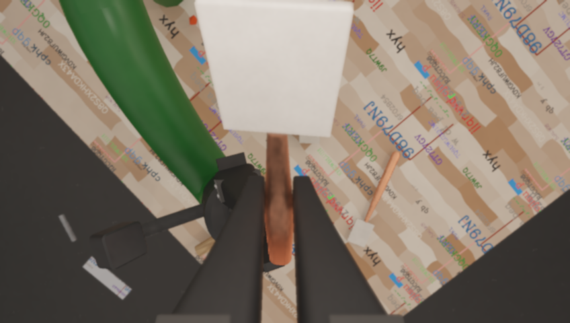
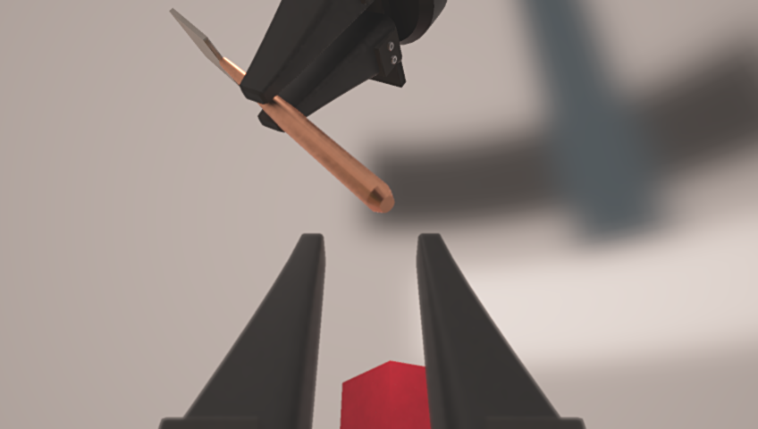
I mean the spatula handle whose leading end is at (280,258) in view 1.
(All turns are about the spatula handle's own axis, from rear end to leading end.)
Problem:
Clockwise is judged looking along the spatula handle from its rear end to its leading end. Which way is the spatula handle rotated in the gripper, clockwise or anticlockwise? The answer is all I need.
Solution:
Clockwise
